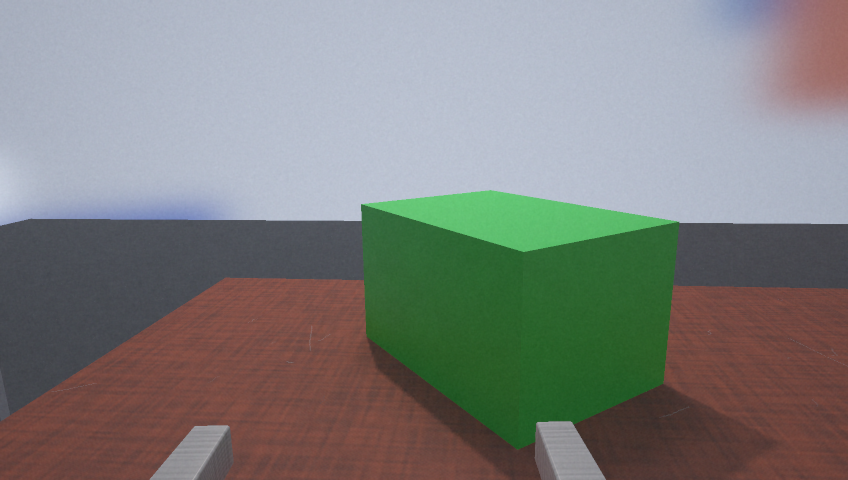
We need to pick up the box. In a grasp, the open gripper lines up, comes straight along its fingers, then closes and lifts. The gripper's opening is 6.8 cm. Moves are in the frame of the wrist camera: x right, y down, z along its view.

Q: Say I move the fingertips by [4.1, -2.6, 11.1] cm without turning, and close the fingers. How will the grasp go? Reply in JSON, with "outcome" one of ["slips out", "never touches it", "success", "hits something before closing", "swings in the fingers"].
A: {"outcome": "slips out"}

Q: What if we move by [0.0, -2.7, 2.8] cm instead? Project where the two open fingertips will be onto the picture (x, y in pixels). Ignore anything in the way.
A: [268, 308] and [513, 305]

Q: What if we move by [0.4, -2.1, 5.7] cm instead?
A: [306, 313] and [511, 311]

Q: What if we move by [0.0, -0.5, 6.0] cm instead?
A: [296, 361] and [497, 359]

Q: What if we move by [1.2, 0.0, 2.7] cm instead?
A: [309, 406] and [556, 403]

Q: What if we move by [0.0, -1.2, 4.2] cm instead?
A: [282, 350] and [506, 348]

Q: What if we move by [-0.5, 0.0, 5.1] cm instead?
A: [273, 383] and [485, 380]

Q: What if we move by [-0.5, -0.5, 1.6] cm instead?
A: [235, 399] and [503, 396]
